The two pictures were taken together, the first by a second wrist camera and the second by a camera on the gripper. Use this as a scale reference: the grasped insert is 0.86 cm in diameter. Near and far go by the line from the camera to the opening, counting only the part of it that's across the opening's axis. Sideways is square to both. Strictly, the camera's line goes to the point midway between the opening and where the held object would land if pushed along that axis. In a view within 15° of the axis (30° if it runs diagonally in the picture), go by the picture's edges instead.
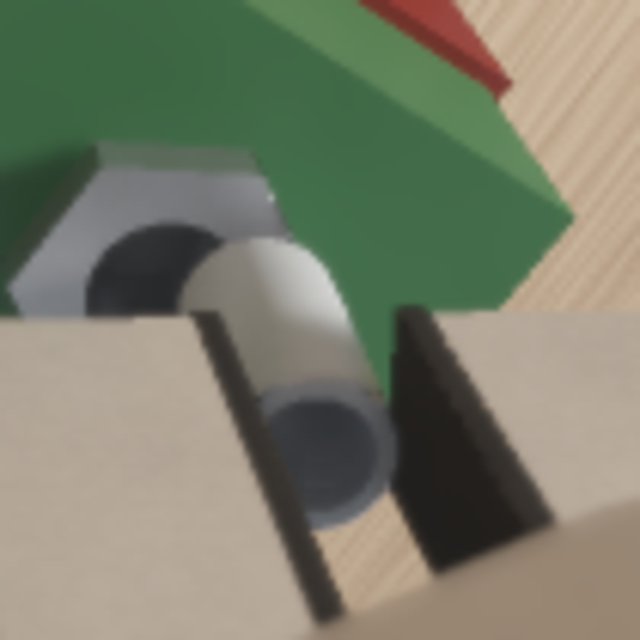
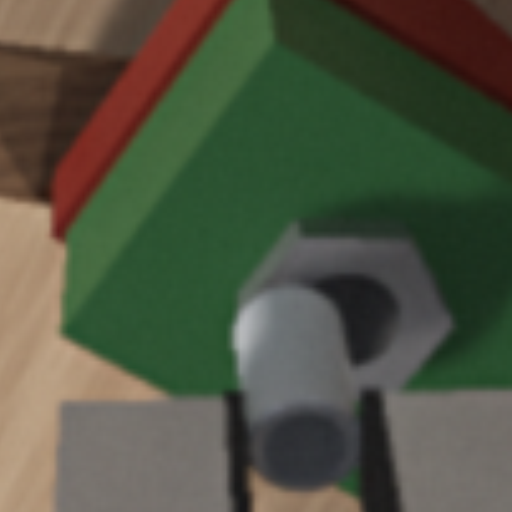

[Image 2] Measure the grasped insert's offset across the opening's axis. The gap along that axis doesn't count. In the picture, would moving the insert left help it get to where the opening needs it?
No

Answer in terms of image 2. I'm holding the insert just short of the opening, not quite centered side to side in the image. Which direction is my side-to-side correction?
Rightward.

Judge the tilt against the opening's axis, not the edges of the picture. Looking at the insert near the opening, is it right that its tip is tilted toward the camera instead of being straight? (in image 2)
Yes
